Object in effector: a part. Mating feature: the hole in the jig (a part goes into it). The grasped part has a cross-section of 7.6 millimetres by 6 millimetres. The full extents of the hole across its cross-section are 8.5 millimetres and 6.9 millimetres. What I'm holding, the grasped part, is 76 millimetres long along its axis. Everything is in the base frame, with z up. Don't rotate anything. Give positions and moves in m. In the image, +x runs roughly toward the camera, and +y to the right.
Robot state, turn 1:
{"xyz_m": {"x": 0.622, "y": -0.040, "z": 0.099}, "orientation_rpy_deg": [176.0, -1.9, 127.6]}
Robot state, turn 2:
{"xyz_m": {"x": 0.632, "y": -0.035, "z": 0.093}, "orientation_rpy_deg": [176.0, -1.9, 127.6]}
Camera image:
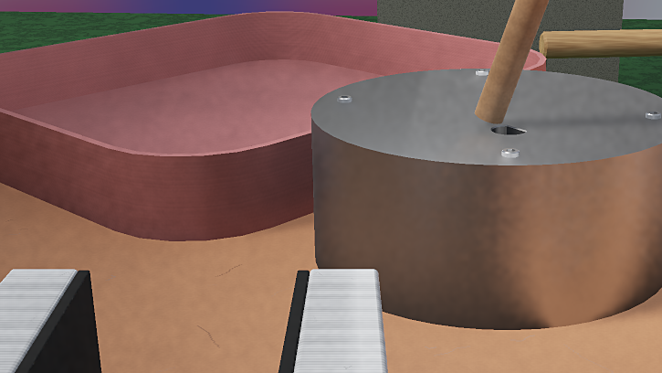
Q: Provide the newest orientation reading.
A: [176.0, -1.9, 127.6]
